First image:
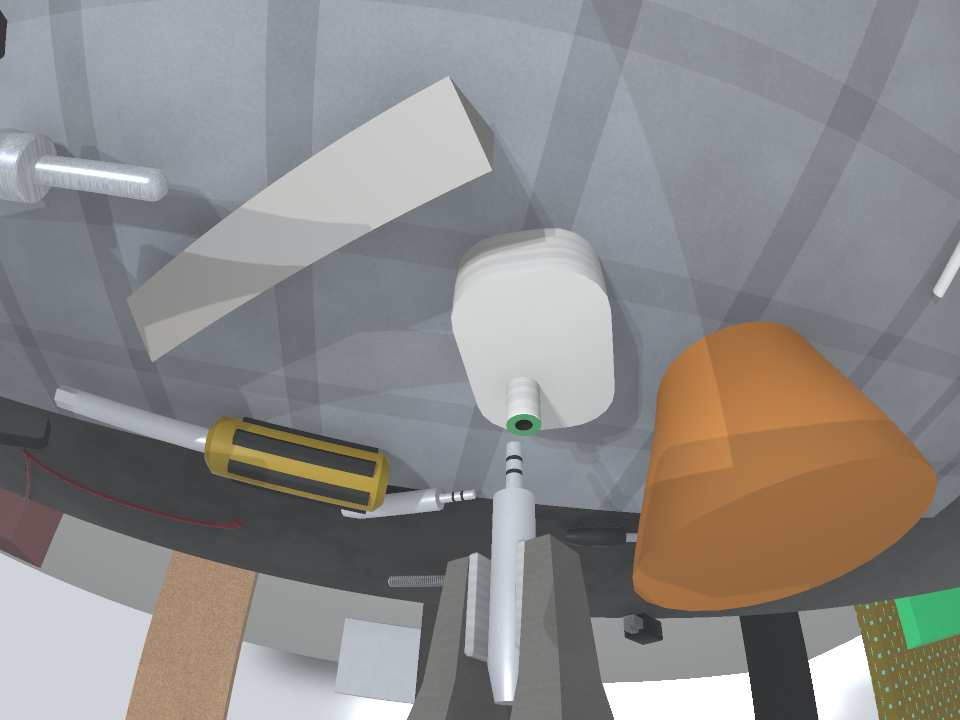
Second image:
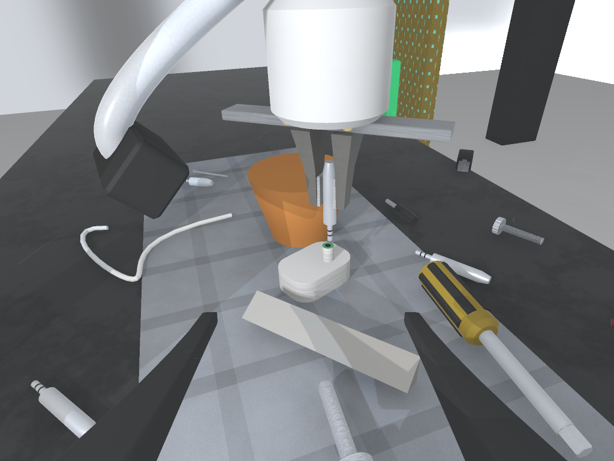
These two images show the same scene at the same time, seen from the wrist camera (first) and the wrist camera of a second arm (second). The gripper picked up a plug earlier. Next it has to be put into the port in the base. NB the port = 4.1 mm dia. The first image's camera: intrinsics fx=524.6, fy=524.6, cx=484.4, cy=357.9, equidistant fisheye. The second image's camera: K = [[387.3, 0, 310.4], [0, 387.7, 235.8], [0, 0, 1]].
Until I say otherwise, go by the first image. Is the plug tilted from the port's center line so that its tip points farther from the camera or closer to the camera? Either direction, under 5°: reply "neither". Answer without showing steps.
neither
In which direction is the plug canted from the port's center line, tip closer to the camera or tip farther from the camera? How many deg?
0°
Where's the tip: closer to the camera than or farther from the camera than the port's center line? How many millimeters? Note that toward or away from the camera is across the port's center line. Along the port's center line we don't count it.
0.0 mm
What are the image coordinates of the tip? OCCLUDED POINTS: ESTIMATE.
(514, 444)
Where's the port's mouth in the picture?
(523, 425)
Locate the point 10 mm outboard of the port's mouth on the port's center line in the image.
(524, 461)
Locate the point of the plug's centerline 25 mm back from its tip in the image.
(513, 546)
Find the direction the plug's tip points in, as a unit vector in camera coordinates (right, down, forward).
[0.04, -0.70, 0.71]
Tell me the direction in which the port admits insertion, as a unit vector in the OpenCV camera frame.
[0.03, -0.70, 0.71]
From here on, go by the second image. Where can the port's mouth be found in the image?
(328, 245)
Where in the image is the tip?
(329, 240)
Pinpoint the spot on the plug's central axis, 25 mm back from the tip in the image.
(329, 207)
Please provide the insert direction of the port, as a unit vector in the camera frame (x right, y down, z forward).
[0.03, 0.85, 0.53]
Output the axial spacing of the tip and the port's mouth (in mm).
5.3
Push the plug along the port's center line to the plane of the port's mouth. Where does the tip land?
(329, 246)
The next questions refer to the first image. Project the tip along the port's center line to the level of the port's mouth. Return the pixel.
(514, 425)
